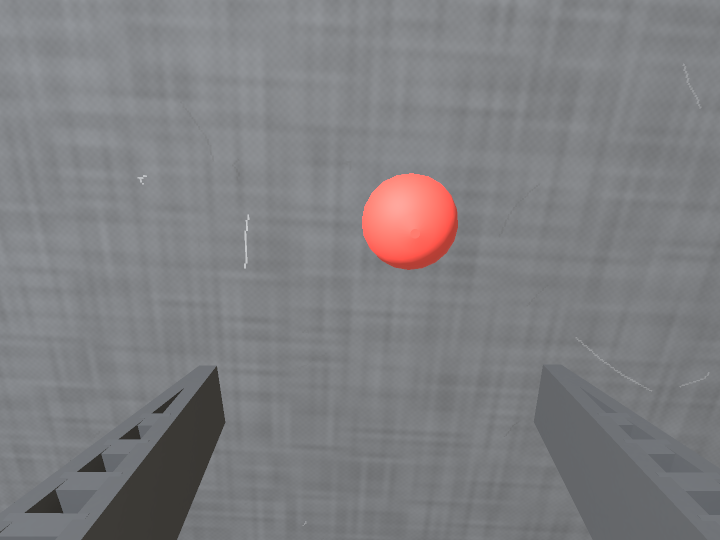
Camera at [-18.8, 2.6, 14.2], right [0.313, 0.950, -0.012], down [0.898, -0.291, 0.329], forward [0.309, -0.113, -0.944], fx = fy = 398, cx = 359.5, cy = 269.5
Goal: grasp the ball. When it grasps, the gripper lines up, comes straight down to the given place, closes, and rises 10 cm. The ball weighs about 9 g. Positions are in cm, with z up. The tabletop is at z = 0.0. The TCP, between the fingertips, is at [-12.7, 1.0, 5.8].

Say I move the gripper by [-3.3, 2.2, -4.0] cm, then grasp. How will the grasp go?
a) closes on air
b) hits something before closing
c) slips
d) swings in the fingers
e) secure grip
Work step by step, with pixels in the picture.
Open fingertips: [284, 214] and [538, 212]
Their height above the table: 1.8 cm
Way in: clear.
The fingers overlap it by 1.3 cm from their tips.
Width at the pads: 2.9 cm
Once gripped, the pads press on it about 10° from head-on.
Weight: about 9 g
Center of mass: [409, 222], 0.3 cm horizontally from the middle of where it's gripped
The pads can hold that.
Answer: e

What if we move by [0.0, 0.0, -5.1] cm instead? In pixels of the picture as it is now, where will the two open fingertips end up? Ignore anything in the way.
[267, 309] and [481, 308]

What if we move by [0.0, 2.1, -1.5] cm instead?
[306, 343] and [591, 342]
